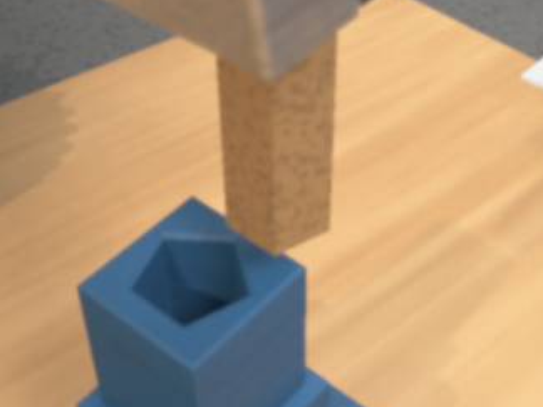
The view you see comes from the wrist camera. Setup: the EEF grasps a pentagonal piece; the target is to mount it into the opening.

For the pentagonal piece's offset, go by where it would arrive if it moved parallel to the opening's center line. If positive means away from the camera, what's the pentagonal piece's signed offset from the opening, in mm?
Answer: +2 mm

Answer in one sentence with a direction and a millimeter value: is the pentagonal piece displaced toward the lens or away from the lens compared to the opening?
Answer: It is displaced 2 mm away from the lens.

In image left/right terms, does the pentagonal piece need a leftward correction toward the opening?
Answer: Yes

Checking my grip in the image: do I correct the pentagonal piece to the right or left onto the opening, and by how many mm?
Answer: Left, 9 mm
